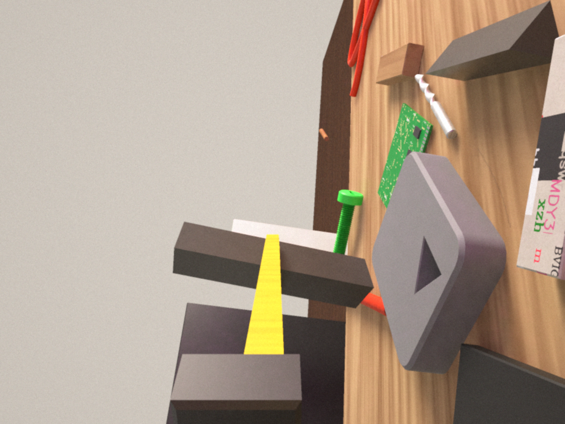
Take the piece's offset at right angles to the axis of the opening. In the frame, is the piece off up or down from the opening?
down

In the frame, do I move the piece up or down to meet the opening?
up

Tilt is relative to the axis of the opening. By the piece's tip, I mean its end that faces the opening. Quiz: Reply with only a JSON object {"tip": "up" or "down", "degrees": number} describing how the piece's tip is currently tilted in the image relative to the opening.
{"tip": "down", "degrees": 4}

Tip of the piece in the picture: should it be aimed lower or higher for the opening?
higher

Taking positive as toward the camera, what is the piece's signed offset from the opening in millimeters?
+11.9 mm

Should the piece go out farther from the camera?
Yes

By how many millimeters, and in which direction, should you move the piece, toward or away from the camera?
11.9 mm away from the camera
